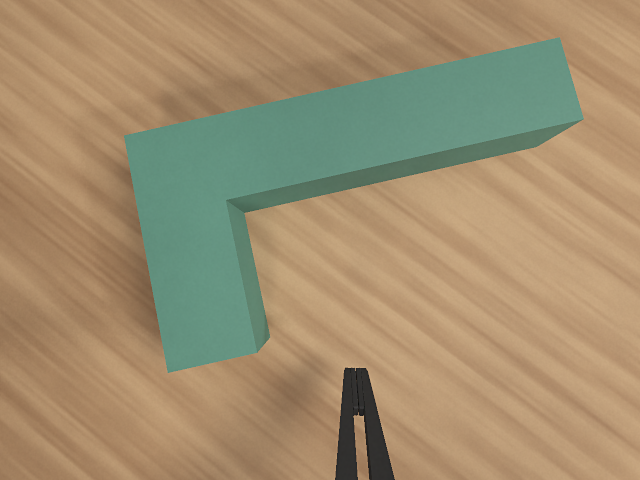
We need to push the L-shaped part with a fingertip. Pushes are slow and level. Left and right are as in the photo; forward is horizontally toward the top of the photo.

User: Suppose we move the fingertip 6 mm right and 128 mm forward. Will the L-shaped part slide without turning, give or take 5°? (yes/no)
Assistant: no

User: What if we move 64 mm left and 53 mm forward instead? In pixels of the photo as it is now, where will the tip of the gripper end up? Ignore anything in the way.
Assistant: [172, 215]

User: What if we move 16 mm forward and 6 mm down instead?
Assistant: [353, 321]

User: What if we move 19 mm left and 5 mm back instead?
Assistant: [299, 386]

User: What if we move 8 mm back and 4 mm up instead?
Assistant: [356, 400]

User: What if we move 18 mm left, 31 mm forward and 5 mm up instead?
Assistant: [299, 277]

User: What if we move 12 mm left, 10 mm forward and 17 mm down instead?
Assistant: [320, 331]

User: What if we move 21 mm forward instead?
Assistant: [354, 308]
